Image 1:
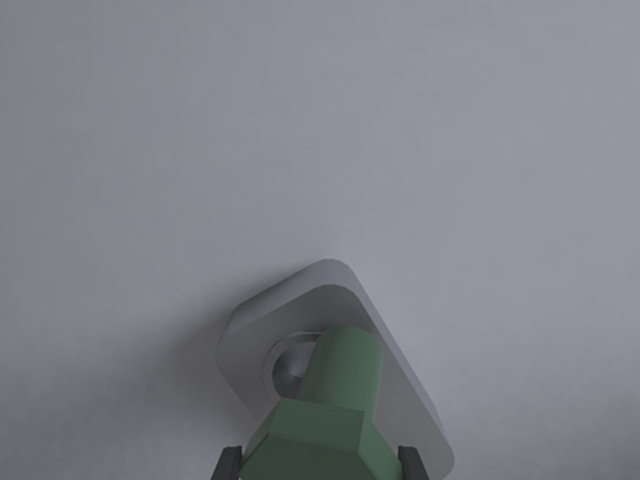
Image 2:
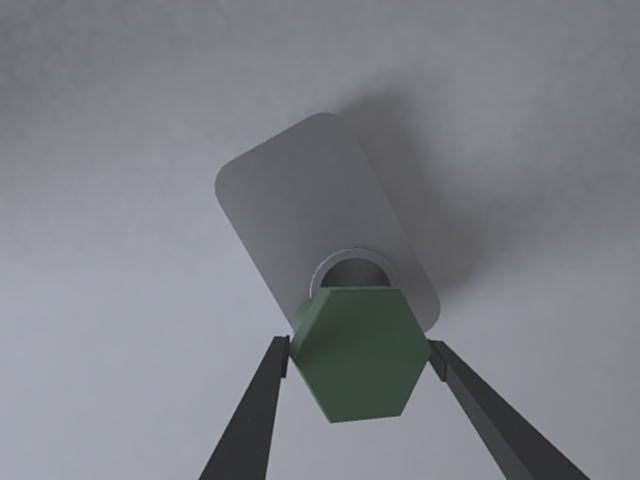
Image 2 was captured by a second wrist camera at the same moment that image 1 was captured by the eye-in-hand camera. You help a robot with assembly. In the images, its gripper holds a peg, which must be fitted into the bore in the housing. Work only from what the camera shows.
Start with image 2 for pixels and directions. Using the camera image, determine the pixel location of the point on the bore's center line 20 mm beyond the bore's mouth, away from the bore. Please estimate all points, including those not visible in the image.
(361, 308)
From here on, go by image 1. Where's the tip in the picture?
(348, 352)
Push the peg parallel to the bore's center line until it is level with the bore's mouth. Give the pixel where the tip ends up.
(348, 347)
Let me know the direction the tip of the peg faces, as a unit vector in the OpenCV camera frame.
[0.23, -0.46, 0.86]
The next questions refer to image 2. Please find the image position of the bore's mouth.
(355, 293)
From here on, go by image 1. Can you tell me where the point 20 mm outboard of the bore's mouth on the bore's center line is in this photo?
(310, 415)
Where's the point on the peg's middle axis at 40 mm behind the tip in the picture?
(323, 456)
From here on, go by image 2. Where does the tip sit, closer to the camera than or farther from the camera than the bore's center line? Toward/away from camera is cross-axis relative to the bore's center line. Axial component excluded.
Farther
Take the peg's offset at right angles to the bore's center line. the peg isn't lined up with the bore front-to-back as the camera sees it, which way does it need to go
forward, toward the camera
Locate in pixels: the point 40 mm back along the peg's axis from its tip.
(355, 347)
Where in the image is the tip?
(322, 325)
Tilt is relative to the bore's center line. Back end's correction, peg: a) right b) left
b
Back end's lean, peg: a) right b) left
a
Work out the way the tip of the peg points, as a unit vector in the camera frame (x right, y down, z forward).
[-0.25, 0.03, 0.97]
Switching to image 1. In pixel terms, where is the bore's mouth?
(311, 376)
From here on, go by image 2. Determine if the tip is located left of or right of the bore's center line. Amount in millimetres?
Left, 15.4 mm
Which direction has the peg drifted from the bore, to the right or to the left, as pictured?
It has drifted to the left.
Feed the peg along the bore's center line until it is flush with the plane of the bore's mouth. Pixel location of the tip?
(322, 322)
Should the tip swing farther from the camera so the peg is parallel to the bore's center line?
No
